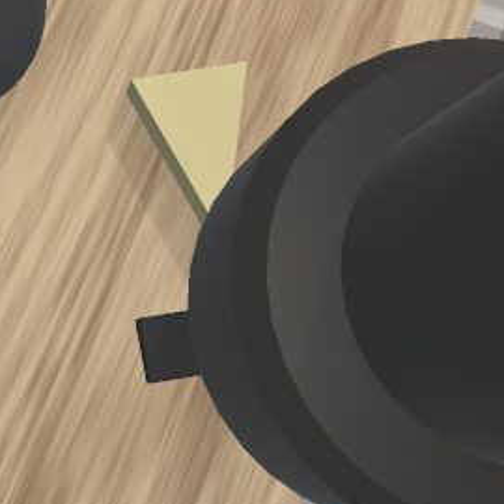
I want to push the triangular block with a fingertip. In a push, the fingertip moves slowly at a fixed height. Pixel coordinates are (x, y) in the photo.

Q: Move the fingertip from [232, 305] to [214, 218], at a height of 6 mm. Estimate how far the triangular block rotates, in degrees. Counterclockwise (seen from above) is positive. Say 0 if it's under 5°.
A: 0
